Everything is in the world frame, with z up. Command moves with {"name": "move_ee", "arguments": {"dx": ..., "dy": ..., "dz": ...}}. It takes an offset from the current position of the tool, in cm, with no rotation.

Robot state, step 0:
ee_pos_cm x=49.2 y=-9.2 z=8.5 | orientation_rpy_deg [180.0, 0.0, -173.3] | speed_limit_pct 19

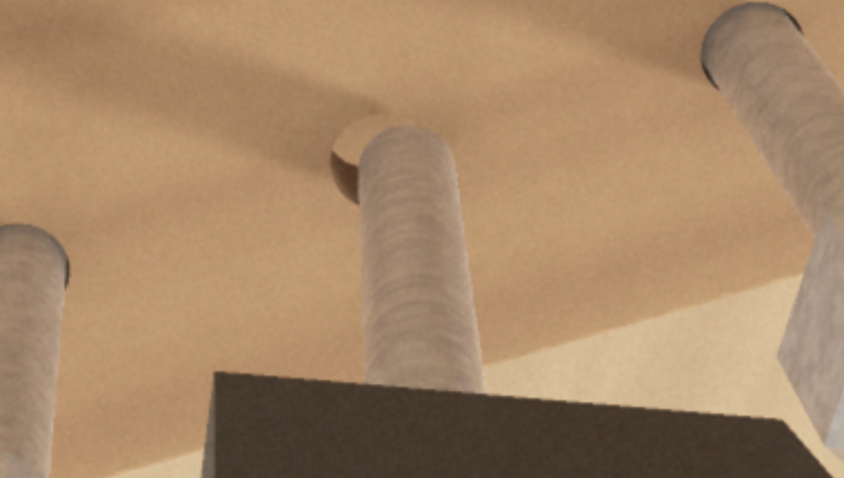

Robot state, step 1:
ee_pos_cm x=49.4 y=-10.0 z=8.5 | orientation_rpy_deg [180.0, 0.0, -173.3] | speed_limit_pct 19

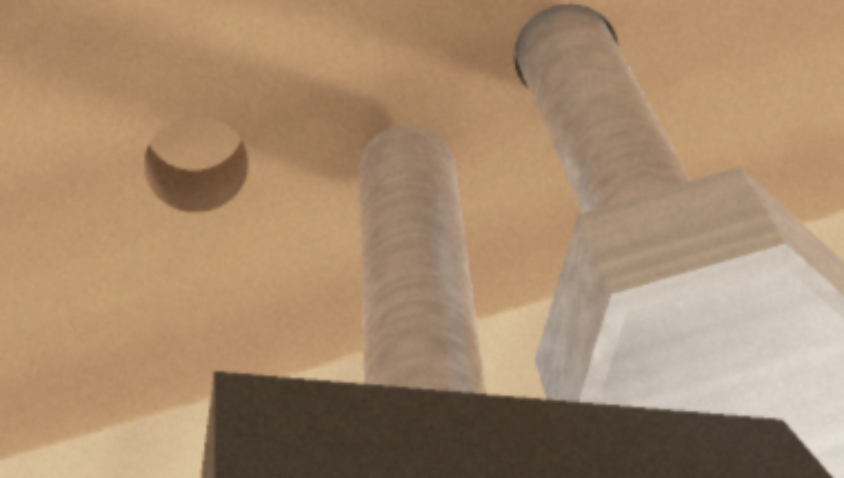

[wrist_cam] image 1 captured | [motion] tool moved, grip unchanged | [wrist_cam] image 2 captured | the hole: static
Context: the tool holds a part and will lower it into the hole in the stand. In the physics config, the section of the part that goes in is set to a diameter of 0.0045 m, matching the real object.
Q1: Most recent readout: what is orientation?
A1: [180.0, 0.0, -173.3]

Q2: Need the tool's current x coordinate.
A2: 49.4 cm

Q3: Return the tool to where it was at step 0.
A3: {"name": "move_ee", "arguments": {"dx": -0.2, "dy": 0.8, "dz": 0.0}}
